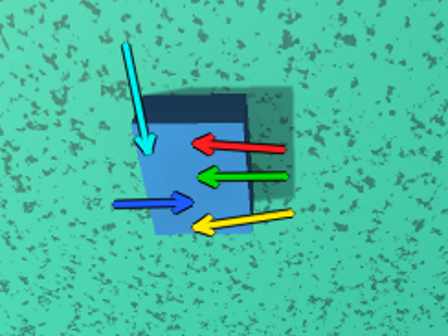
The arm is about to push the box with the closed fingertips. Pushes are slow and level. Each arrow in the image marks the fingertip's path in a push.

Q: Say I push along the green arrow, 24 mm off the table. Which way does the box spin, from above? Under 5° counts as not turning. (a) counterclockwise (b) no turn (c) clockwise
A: b
